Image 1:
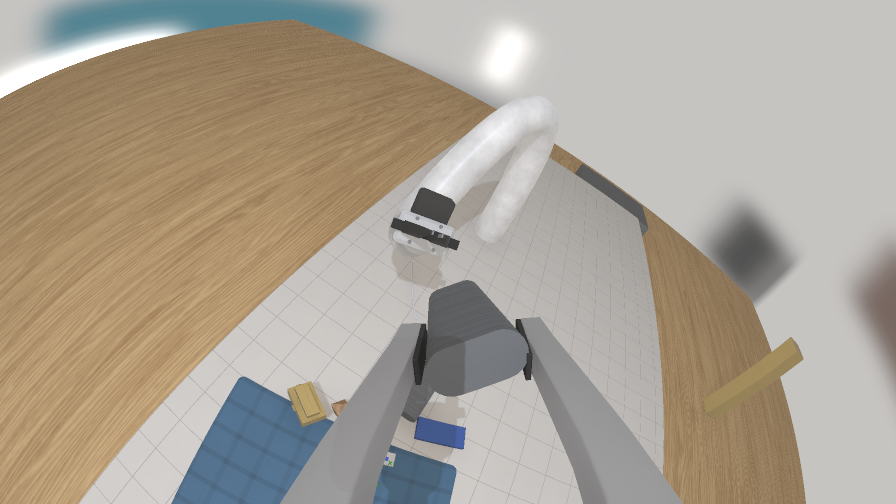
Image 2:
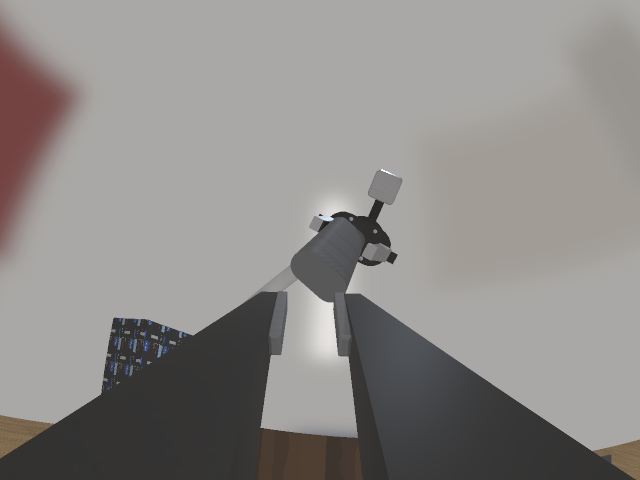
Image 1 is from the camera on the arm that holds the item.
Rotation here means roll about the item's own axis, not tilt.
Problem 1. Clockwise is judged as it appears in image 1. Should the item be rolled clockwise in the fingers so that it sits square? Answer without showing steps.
yes
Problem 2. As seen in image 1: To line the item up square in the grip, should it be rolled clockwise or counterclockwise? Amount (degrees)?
16° clockwise
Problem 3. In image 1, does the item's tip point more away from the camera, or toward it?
away
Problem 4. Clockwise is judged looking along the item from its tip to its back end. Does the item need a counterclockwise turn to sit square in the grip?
yes
